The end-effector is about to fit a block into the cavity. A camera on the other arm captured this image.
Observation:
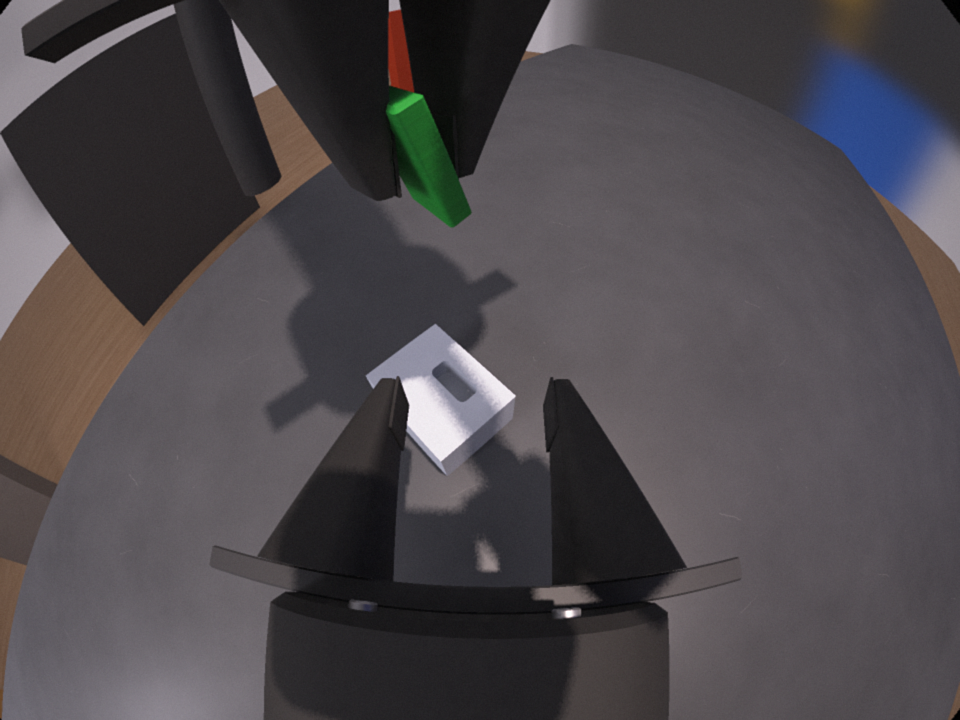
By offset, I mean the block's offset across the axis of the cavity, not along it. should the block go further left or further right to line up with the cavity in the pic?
further left
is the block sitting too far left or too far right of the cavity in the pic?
too far right
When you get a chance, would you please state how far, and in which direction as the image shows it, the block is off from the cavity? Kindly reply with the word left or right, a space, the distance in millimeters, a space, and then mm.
right 4.0 mm
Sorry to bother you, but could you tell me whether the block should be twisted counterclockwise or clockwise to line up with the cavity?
Counterclockwise
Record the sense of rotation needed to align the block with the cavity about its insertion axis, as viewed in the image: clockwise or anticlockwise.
anticlockwise
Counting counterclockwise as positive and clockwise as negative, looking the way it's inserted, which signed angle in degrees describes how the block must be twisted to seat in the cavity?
5°
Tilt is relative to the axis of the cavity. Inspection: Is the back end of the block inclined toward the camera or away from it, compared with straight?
The back end is inclined 9° toward the camera.
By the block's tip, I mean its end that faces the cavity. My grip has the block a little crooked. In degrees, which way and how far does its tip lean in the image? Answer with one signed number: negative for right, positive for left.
-14°
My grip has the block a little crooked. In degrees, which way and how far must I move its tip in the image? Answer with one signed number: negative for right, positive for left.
14°
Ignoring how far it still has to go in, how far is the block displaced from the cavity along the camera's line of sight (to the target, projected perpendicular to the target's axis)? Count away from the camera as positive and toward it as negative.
-1.5 mm
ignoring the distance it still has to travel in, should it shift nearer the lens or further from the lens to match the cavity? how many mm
further from the lens, 1.5 mm
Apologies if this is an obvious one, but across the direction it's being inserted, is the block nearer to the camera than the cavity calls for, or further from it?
nearer
